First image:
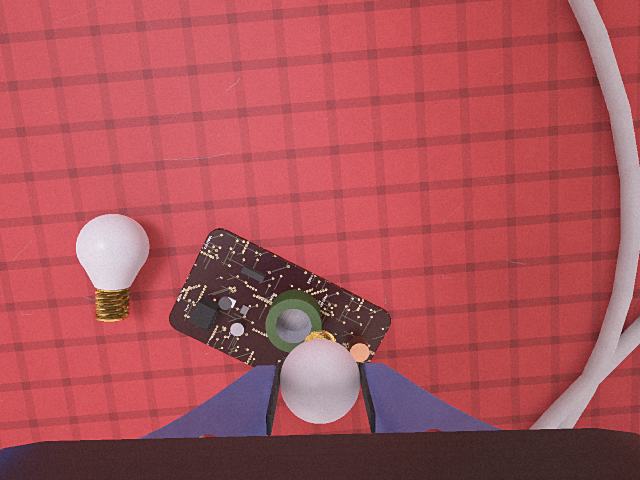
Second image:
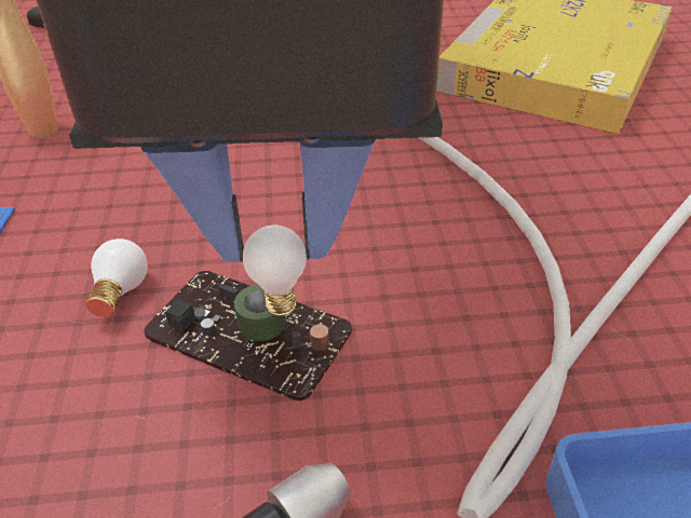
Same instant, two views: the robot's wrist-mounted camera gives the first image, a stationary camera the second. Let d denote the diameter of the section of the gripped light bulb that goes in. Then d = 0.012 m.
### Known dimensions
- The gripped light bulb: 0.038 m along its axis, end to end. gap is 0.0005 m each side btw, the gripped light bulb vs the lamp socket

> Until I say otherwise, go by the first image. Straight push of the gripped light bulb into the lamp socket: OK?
No. Move the gripped light bulb 10 mm left and 5 mm towards the camera. Then slide it straight in.
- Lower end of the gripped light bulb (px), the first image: (320, 344)
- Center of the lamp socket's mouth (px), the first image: (293, 326)
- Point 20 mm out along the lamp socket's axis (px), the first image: (290, 347)
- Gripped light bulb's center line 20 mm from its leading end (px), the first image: (320, 370)
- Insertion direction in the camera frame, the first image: [-0.01, -0.14, 0.99]
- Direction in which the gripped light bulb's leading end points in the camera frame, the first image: [0.00, -0.15, 0.99]
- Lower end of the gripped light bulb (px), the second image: (281, 305)
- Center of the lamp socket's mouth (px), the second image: (259, 301)
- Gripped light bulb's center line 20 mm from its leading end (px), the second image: (276, 269)
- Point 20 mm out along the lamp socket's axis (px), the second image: (253, 265)
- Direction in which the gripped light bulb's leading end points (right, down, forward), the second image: [0.03, 0.74, 0.67]
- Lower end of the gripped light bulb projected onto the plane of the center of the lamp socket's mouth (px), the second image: (281, 311)
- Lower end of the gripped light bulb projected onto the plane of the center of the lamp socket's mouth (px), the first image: (320, 341)
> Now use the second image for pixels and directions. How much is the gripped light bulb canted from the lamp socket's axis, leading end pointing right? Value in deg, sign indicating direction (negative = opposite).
+1
